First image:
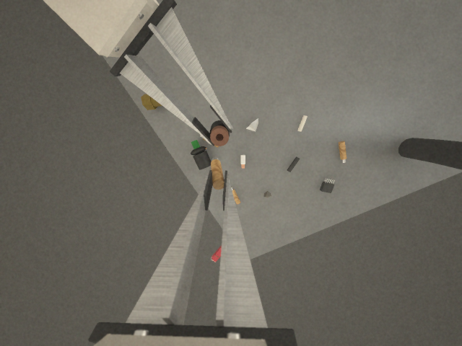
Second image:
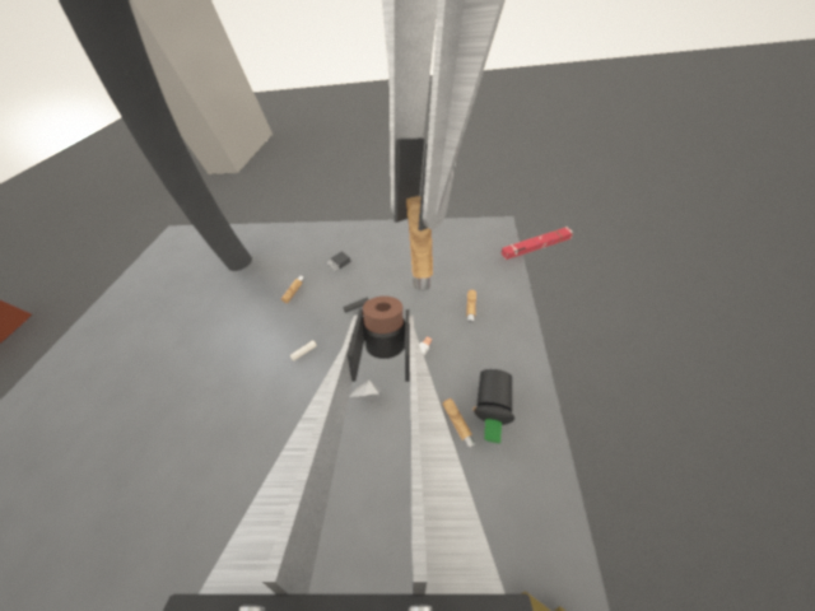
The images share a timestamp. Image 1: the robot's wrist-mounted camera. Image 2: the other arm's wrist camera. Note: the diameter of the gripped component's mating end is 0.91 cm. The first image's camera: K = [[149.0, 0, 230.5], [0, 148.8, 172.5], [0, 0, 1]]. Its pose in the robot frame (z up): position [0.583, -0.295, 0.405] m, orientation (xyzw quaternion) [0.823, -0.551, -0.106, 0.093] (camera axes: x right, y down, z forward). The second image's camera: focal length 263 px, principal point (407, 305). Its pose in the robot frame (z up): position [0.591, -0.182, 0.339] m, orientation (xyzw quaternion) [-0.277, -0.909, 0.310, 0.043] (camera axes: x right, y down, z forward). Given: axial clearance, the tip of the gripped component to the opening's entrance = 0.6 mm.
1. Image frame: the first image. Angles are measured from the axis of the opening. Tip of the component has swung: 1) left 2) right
1
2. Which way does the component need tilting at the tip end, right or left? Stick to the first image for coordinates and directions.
Right
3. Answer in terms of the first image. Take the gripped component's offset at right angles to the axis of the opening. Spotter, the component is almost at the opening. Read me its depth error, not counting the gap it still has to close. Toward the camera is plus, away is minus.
-32.1 mm
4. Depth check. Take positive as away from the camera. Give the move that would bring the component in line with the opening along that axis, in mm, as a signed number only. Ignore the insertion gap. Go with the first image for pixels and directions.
-32.1
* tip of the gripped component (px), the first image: (215, 160)
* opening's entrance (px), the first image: (219, 137)
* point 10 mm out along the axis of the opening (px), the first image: (219, 140)
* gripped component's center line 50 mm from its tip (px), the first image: (218, 182)
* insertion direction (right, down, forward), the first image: [-0.05, -0.56, 0.83]
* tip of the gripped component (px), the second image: (423, 287)
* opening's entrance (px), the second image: (383, 306)
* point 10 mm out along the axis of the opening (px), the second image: (382, 292)
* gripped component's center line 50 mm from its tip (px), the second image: (418, 207)
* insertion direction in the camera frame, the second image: [0.00, 0.82, 0.57]
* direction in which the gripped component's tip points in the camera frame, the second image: [0.08, 0.86, 0.51]
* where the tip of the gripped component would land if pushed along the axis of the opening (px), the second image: (423, 288)
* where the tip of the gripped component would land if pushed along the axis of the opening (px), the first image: (215, 159)
